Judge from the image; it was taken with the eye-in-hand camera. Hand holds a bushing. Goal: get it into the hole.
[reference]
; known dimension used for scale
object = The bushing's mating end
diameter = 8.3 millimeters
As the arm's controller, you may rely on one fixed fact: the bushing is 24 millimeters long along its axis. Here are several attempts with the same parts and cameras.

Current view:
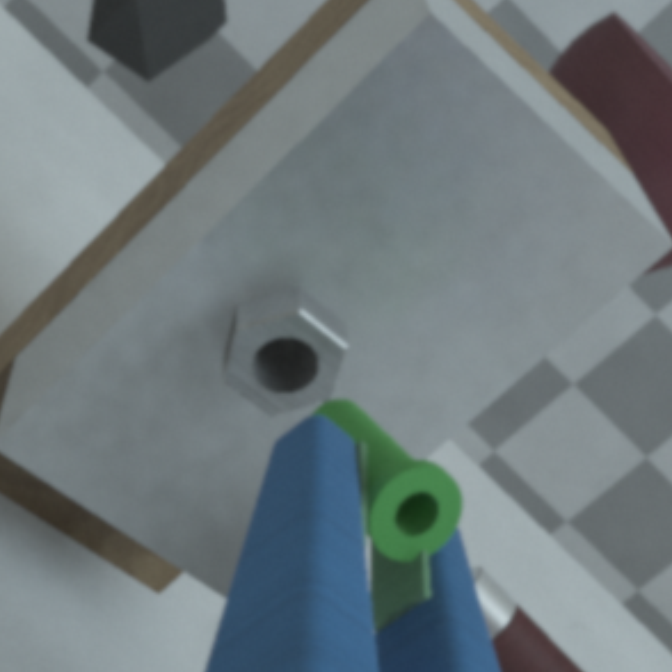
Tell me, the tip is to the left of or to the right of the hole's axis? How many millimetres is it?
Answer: right, 6 mm
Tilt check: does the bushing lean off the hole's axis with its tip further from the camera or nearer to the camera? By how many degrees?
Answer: further, 10°

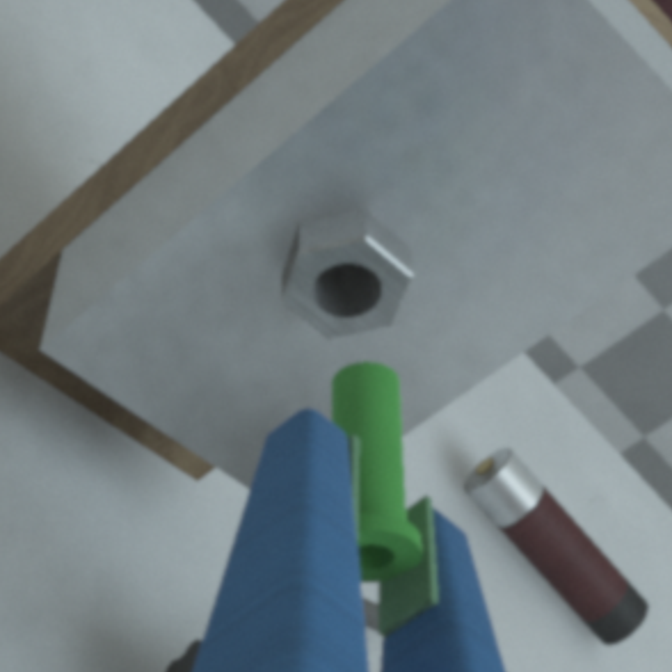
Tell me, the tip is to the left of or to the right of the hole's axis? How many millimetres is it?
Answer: right, 2 mm
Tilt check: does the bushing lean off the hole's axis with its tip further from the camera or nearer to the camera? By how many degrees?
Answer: nearer, 11°

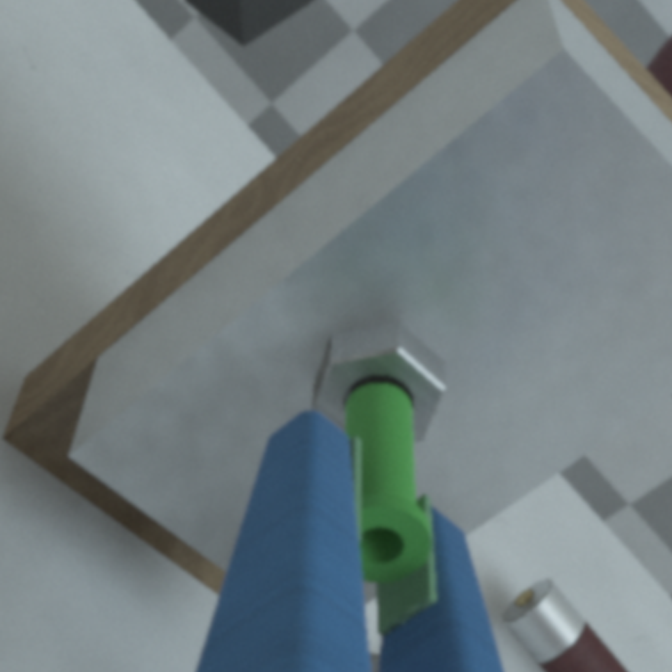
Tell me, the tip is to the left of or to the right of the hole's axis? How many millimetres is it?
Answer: 0 mm
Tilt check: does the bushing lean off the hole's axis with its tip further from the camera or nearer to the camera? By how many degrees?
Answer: 0°

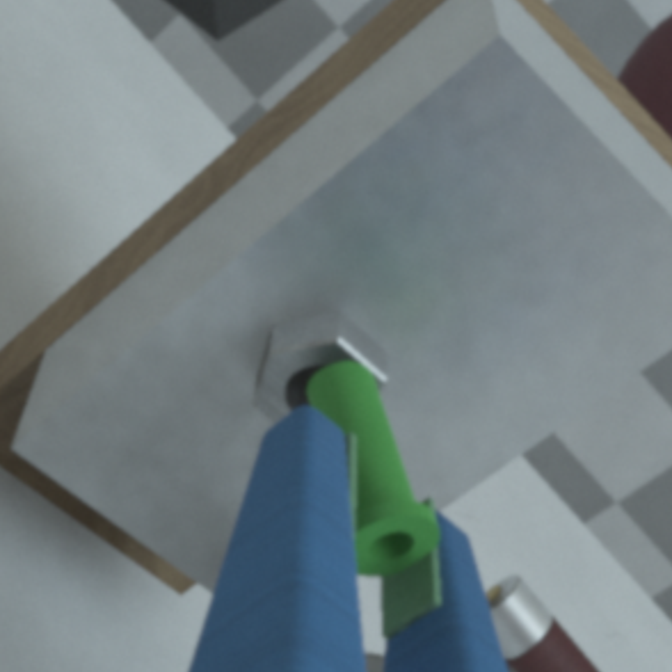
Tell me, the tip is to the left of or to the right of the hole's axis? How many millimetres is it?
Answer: right, 2 mm
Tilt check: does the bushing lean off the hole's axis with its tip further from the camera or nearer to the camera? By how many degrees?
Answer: nearer, 12°

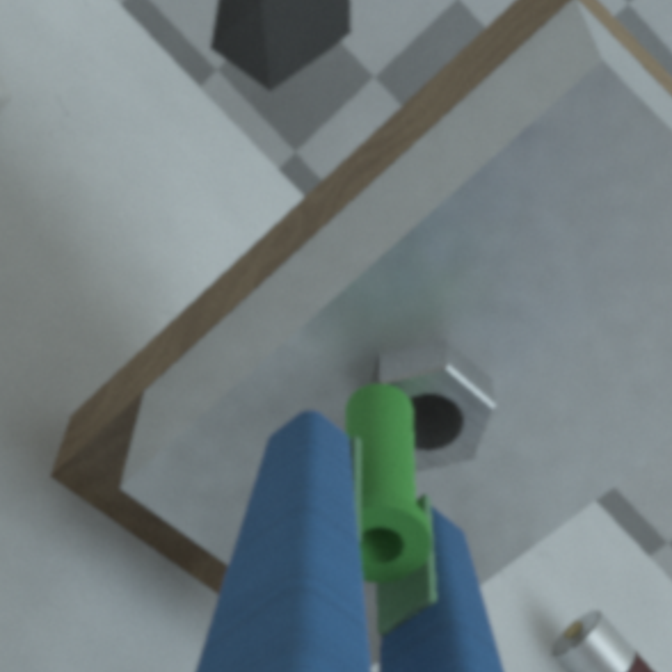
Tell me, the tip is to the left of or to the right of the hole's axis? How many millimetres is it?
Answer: left, 6 mm
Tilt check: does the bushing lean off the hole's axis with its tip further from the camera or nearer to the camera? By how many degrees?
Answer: nearer, 2°

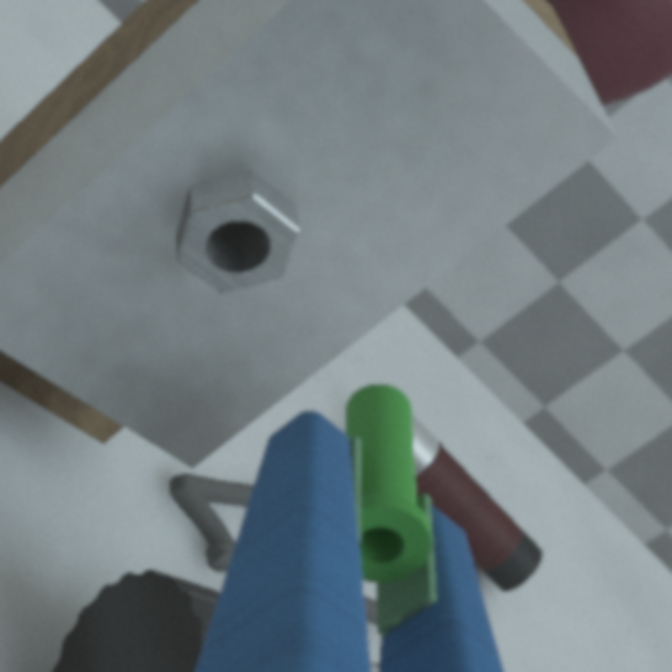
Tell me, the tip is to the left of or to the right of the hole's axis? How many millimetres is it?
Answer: right, 15 mm
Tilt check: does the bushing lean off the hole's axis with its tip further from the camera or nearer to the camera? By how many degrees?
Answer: further, 7°
